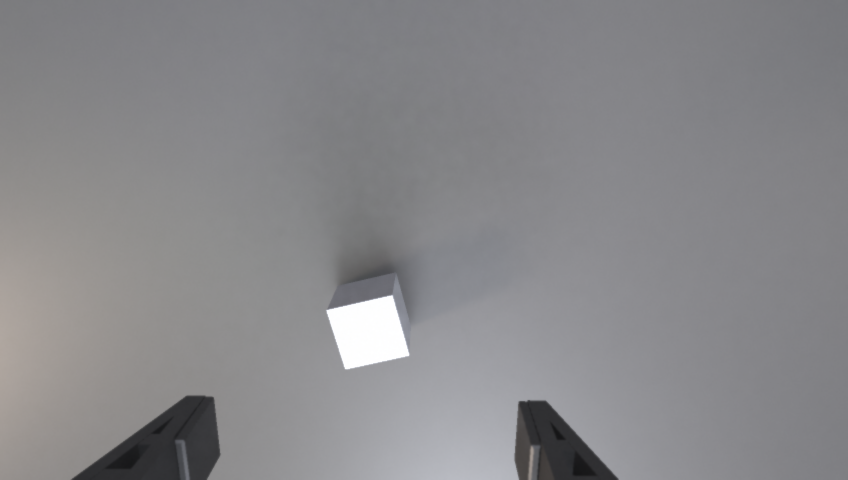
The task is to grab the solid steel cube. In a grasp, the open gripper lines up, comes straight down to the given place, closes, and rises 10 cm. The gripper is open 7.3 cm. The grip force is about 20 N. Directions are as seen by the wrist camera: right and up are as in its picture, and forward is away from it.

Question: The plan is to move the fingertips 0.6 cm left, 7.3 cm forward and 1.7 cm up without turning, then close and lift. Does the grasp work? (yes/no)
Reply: yes

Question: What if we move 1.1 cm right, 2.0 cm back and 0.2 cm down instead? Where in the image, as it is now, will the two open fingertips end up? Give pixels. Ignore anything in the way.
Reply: (232, 470) and (583, 475)

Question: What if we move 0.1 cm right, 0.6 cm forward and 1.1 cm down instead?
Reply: (229, 461) and (514, 466)

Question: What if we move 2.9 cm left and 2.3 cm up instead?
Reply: (98, 330) and (396, 334)
